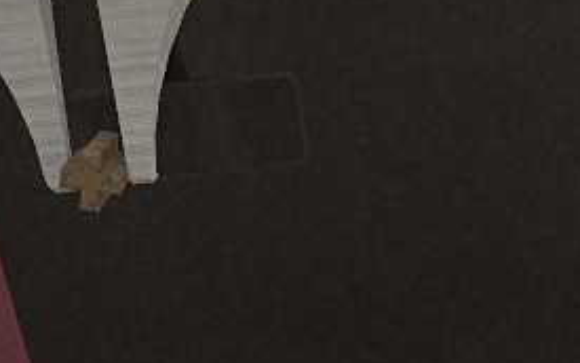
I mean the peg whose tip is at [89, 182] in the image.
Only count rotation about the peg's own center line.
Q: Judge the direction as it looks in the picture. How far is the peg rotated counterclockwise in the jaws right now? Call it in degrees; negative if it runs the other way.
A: -14
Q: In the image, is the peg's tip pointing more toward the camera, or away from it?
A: toward
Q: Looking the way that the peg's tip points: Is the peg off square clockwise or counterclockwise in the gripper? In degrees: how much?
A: 14 degrees counterclockwise
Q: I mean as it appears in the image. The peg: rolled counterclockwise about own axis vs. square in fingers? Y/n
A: no
